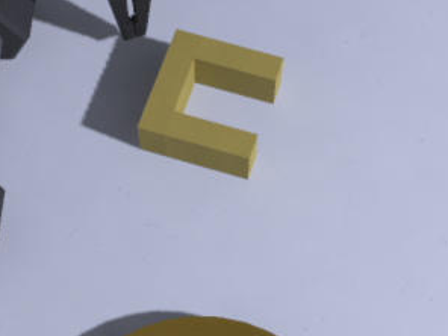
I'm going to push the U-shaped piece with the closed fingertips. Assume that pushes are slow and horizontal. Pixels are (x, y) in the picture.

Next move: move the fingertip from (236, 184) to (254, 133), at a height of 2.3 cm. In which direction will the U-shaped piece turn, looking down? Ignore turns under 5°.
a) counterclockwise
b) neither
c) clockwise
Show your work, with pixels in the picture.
In the picture, it goes mostly up.
The center of mass is at (203, 101). Projected to the push's height, it's at (202, 93).
The push's line passes right of the center of mass.
Pushing up, right of the center of mass, turns it counterclockwise.
Answer: a
